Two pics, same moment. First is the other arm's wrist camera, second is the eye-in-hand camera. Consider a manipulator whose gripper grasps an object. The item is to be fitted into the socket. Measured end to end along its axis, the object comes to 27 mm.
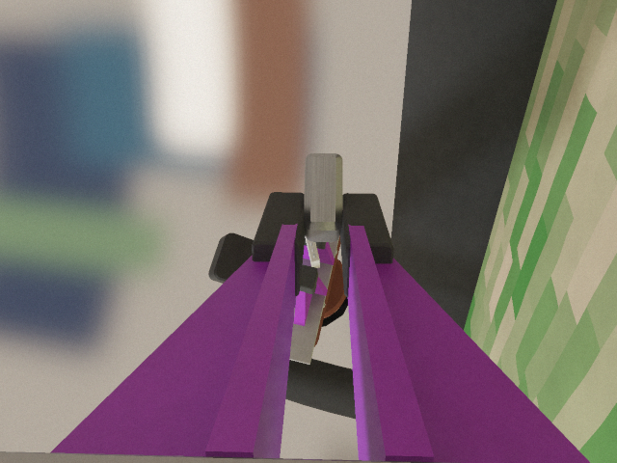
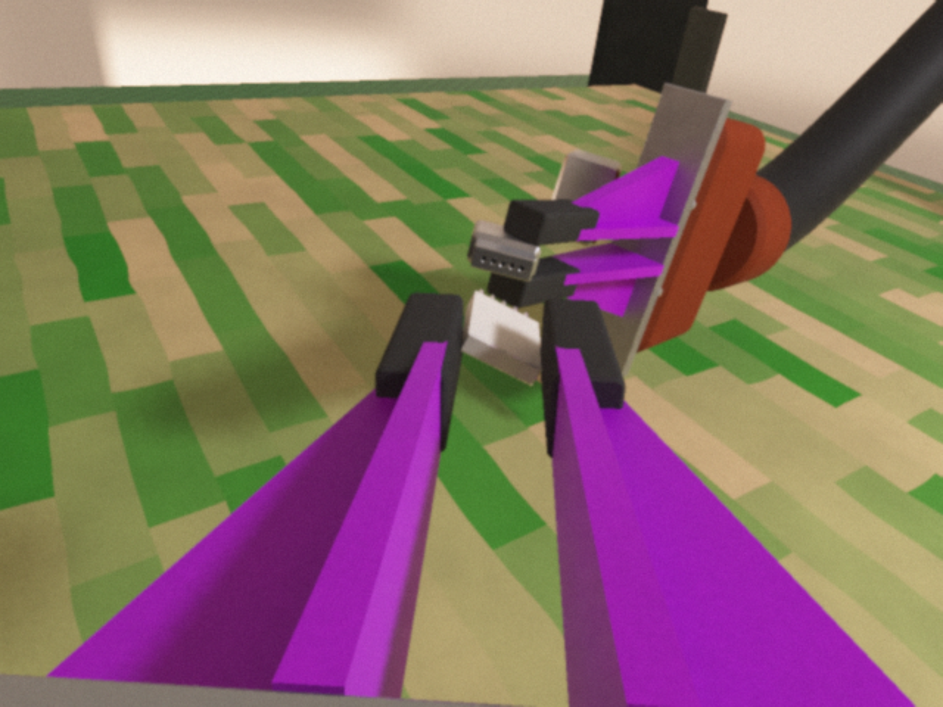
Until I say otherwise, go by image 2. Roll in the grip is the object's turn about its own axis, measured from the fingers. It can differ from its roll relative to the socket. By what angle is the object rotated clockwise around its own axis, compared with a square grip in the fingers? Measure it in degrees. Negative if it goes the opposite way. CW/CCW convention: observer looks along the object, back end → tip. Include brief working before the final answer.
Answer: Across its tip, its midline runs from [478, 290] to [527, 315]
Square in the fingers, that would run from [475, 302] to [530, 304]
So it's rolled about 26° clockwise
Answer: +26
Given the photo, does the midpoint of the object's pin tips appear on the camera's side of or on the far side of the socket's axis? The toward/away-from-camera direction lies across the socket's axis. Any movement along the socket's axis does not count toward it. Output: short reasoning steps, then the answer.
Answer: Image 2: tip at [503, 303], socket at [503, 263]
Image 1: tip at [311, 241], socket at [323, 214]
Let g be the gap along the axis, d the offset away from image 2's camera, and s the offset to the right in image 2
s ≈ 0.6 mm
In image 2 it looks 7.9 mm out along the axis: 0.28 g + 0.96 d - 0.01 s = 7.9
In image 1 it looks -4.4 mm across the axis (right is positive): 0.98 d - 0.21 s = -4.4
Solving: g = 43.2 mm, d = -4.4 mm
Answer: Camera's side
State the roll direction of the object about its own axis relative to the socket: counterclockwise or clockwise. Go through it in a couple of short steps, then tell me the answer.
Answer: Across its tip, its midline runs from [478, 290] to [527, 315]
Matched to the socket, that would run from [476, 296] to [529, 310]
So it's rolled about 14° clockwise
Answer: Clockwise
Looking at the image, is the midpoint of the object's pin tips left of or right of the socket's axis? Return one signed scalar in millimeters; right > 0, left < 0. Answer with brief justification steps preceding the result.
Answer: Tip at [503, 303], socket at [503, 263]
Gap along the axis ≈ 42.3 mm
Pushed straight in, it lands at [506, 247]
Its miss has a component of 2.1 px right
Scale that way ≈ 3.84 px/mm
Offset = 2.1 / 3.84 = 0.5 mm
Answer: +0.5
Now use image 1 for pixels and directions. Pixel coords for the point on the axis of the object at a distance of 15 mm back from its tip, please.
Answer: [312, 248]
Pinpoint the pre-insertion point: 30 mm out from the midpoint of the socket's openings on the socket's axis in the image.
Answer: [322, 236]
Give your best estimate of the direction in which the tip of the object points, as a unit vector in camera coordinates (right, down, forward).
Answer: [-0.01, -0.21, -0.98]
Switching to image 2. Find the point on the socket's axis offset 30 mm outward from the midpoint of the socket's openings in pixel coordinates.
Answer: [500, 302]
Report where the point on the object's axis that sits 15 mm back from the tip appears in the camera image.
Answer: [502, 331]
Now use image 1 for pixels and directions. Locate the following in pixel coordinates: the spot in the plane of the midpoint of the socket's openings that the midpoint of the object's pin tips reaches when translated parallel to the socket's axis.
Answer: [308, 213]
